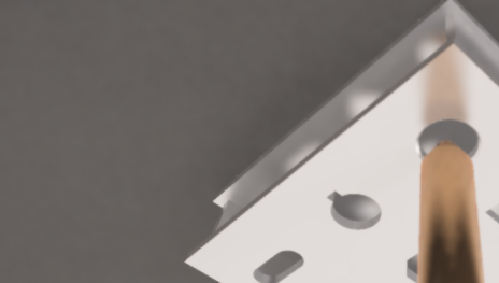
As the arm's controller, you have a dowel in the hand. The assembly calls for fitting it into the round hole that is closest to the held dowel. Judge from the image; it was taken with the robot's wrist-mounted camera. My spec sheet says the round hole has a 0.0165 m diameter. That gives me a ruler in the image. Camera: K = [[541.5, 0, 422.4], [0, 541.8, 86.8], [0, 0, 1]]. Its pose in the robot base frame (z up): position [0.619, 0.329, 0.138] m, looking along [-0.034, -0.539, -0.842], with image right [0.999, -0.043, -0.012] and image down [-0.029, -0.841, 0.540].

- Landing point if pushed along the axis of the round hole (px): (446, 142)
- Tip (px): (446, 148)
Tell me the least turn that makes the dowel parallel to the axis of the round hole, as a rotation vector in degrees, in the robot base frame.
[0, 0, 0]
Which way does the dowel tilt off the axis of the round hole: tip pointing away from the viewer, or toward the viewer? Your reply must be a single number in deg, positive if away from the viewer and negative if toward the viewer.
0
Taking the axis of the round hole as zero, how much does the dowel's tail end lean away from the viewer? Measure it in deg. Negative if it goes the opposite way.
0
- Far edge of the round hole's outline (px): (449, 168)
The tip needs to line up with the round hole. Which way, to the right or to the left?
Right
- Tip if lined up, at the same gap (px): (448, 151)
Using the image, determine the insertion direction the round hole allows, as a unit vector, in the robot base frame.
[0.00, 0.00, -1.00]
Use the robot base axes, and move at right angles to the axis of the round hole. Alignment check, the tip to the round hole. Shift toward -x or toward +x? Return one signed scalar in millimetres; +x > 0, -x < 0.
0.7
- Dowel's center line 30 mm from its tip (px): (449, 234)
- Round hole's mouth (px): (448, 145)
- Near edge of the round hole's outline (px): (447, 121)
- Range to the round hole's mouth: 14.7 cm
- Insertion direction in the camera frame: [0.01, -0.54, 0.84]
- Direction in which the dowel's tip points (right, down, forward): [0.01, -0.54, 0.84]
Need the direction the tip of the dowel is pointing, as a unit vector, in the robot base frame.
[0.00, 0.00, -1.00]
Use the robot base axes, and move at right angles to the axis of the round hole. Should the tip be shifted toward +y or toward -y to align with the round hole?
-y
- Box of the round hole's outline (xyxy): [418, 121, 479, 168]
